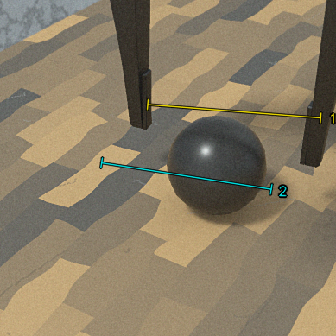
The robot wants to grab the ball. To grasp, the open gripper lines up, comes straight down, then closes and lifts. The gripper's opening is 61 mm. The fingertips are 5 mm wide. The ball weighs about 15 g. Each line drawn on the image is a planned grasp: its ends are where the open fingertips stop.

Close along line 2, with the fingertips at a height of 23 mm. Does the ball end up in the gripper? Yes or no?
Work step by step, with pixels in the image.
Open fingertips: (101, 162) and (271, 189)
Way in: clear.
The fingers overlap it by 7 mm from their tips.
They only catch its edge, so the first finger pushes it aside.
Answer: No
